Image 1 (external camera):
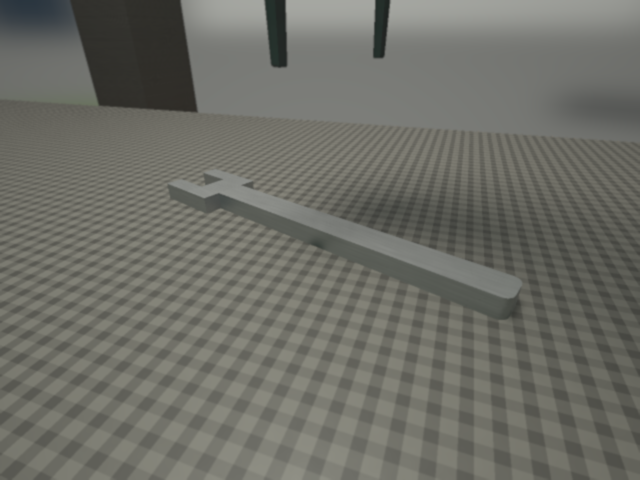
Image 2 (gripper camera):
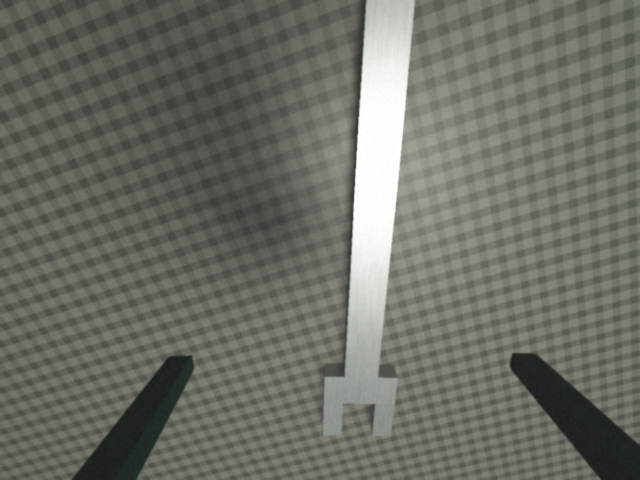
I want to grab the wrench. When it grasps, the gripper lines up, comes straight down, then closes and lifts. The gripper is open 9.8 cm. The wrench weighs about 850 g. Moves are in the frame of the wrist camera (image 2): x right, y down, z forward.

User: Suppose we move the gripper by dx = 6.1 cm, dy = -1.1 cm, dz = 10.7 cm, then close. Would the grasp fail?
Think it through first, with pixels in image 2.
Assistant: Open fingertips: (353, 279) and (502, 278)
Their height above the table: 0.9 cm
Way in: a finger hits the wrench at (349, 286).
Answer: Yes

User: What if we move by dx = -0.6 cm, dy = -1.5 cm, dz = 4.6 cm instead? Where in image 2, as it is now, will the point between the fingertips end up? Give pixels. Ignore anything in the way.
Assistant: (327, 288)

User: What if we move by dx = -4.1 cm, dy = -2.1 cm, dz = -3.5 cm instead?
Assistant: (164, 324)

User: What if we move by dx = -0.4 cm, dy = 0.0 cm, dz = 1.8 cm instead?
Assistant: (334, 341)
